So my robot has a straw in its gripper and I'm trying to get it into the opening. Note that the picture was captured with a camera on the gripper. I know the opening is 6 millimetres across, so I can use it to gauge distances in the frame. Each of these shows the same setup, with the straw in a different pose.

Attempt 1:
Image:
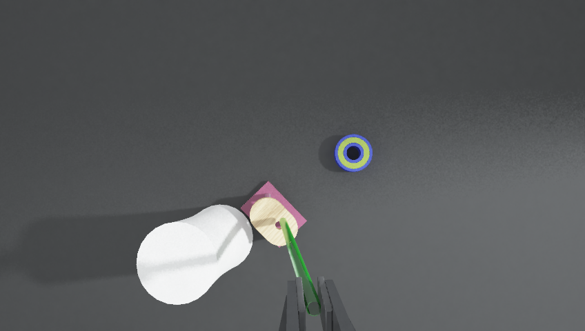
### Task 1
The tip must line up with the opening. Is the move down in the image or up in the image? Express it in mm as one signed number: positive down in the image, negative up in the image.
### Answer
4.6
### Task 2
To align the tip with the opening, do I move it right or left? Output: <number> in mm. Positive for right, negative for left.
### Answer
-2.6
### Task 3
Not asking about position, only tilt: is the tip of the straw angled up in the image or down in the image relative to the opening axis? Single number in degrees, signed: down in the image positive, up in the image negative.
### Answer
0
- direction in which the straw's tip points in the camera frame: [-0.09, -0.06, 0.99]

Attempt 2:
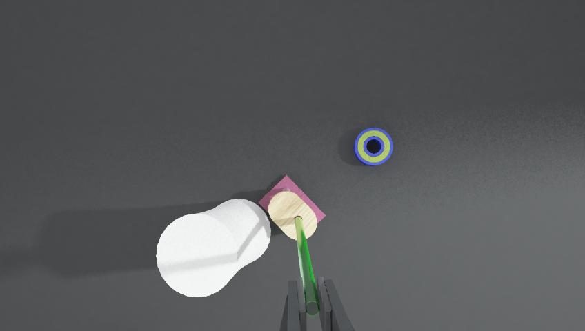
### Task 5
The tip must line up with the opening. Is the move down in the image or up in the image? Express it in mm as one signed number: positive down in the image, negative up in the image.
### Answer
0.0
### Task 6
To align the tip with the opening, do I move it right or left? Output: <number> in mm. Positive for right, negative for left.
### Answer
0.0
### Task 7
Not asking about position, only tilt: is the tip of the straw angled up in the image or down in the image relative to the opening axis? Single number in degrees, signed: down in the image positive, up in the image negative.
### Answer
0
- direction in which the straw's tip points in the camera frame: [-0.02, -0.06, 1.00]
